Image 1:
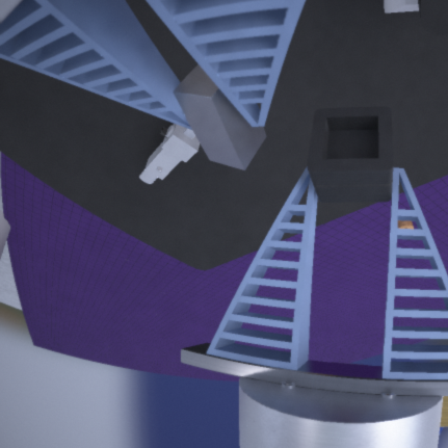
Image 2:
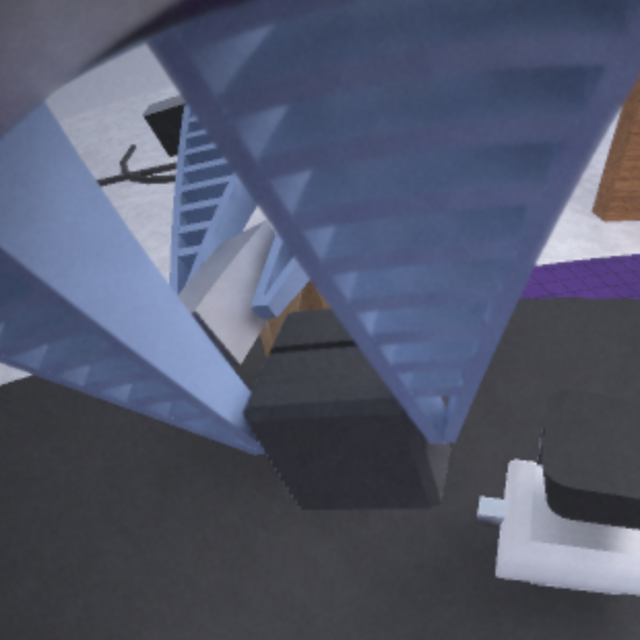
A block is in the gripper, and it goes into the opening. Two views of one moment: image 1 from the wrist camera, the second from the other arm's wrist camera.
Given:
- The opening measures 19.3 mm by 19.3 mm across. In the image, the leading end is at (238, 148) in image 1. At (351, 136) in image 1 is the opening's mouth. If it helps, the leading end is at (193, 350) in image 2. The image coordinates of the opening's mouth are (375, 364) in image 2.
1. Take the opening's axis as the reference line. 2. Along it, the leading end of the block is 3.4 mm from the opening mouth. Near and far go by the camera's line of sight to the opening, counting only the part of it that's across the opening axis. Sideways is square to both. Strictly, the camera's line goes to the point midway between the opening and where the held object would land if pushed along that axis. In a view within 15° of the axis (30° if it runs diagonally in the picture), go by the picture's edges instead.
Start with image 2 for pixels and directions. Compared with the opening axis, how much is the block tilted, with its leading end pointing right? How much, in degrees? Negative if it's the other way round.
-4.3
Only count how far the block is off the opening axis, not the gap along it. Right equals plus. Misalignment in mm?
-35 mm
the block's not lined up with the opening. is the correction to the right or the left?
to the right
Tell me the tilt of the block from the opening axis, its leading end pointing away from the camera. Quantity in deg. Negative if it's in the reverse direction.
-0.2
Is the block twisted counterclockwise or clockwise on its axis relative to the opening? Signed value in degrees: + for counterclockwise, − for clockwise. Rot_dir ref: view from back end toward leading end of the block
-17.7
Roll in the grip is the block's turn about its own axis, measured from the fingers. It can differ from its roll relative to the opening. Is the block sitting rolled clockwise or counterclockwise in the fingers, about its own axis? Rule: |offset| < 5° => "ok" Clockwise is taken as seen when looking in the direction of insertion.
Clockwise
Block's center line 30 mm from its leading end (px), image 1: (210, 84)
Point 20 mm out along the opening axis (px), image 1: (345, 95)
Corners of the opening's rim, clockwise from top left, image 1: (326, 117), (378, 115), (378, 158), (321, 159)
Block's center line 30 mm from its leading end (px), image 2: (253, 264)
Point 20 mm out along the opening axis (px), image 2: (399, 297)
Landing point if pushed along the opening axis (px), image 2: (186, 362)
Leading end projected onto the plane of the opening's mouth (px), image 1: (241, 154)
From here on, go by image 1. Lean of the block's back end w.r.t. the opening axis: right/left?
Right
